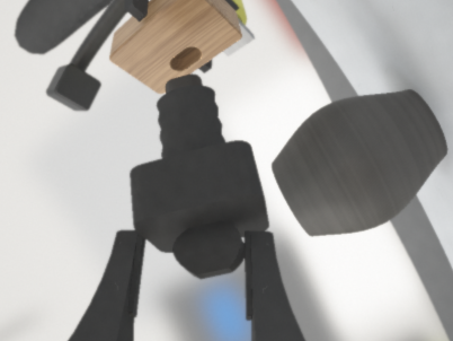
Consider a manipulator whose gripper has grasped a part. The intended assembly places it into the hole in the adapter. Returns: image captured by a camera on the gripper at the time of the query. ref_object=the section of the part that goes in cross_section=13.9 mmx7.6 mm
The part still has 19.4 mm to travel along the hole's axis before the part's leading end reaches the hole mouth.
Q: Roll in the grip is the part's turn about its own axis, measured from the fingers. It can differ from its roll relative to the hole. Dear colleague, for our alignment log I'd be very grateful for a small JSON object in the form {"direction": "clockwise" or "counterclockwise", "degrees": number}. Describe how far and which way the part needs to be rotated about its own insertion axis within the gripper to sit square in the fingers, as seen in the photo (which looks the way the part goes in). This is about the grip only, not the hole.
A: {"direction": "clockwise", "degrees": 9}

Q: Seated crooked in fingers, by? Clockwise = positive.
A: -9°

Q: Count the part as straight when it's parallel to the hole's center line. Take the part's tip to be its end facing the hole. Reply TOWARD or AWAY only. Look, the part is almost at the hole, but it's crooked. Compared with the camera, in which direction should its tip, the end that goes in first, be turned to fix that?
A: AWAY

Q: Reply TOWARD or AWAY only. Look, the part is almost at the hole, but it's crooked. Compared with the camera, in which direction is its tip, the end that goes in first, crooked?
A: TOWARD

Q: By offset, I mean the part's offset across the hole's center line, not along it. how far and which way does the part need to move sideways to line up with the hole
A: 1.5 mm right

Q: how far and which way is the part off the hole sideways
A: 1.5 mm left

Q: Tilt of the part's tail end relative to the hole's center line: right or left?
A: Right

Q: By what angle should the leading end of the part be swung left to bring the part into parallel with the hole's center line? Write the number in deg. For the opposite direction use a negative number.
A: -4

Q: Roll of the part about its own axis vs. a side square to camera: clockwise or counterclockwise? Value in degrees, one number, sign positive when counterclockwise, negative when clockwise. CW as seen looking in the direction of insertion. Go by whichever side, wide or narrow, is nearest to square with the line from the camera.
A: 9

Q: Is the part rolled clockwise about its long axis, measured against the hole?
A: Yes

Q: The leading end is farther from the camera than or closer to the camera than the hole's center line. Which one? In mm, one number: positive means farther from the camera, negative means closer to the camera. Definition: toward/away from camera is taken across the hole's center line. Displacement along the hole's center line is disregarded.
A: -4.2

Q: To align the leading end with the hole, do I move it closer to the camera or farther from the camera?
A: Farther
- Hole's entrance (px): [185, 59]
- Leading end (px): [183, 82]
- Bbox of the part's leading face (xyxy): [165, 73, 200, 91]
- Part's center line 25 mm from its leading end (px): [191, 136]
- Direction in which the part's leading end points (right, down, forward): [-0.19, -0.88, 0.43]
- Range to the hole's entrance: 15.7 cm
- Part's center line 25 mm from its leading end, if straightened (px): [186, 133]
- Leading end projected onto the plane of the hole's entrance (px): [181, 51]
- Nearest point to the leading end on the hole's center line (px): [187, 90]
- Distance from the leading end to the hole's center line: 4.4 mm
